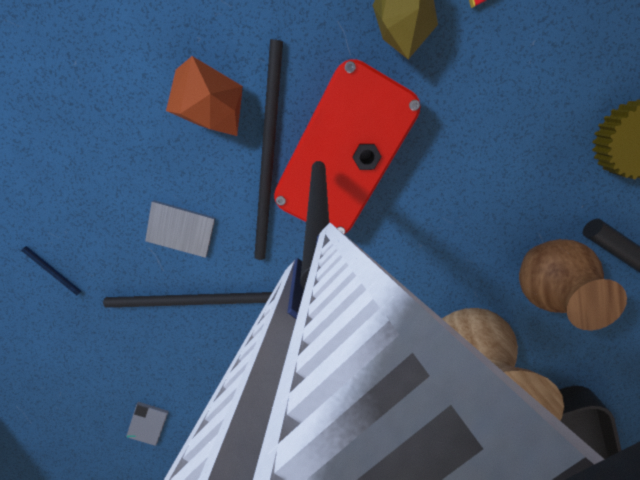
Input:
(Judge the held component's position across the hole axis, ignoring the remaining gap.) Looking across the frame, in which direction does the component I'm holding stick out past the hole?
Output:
To the left.

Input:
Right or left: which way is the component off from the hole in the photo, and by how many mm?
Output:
Left, 27 mm

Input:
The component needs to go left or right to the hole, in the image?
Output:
Right

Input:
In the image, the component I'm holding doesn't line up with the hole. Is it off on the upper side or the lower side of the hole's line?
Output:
lower

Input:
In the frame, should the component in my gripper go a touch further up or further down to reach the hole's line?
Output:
up

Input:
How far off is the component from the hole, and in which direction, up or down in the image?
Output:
3 mm down
